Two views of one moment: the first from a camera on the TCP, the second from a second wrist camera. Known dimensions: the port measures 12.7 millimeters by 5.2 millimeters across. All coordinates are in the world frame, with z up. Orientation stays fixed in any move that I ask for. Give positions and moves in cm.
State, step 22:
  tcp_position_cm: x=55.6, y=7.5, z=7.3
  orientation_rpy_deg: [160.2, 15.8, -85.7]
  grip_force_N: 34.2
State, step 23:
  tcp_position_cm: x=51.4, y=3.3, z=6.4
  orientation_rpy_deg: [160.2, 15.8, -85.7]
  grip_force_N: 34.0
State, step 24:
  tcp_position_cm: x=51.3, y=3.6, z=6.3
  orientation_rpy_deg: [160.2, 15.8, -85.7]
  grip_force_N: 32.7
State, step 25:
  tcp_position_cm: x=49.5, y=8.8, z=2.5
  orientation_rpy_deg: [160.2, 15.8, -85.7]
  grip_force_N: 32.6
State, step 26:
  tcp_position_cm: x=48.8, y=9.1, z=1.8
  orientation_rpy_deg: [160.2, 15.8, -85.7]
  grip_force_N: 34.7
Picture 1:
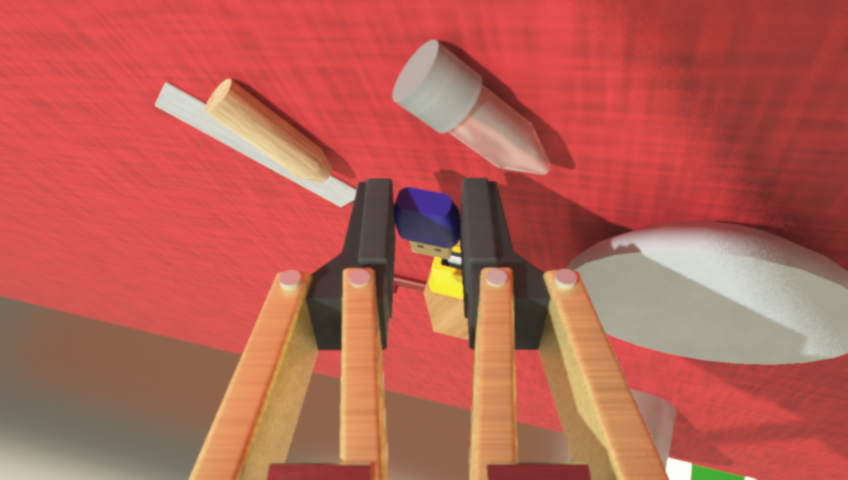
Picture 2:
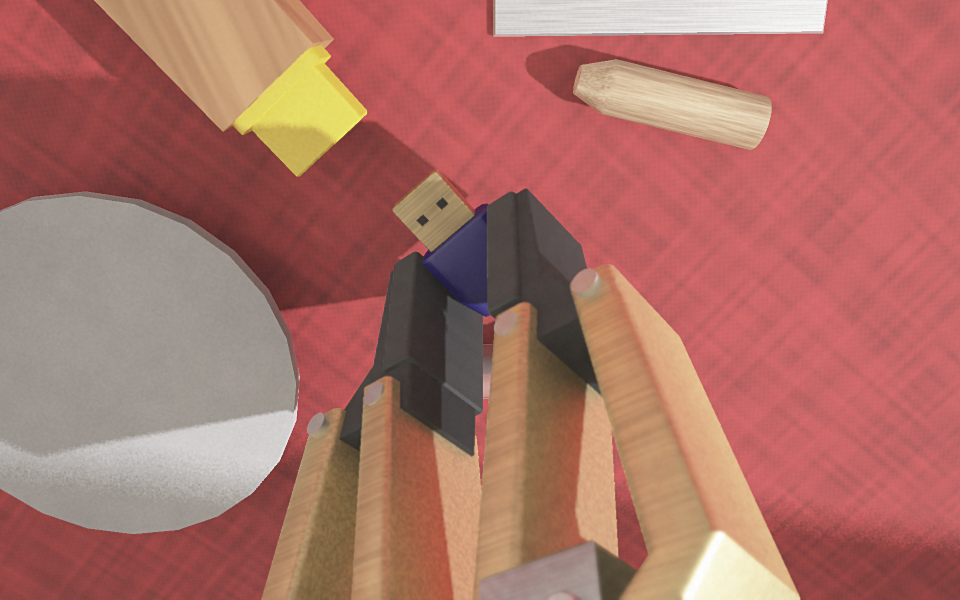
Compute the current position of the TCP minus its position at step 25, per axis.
x=-0.7, y=0.3, z=-0.7
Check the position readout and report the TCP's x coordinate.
48.8
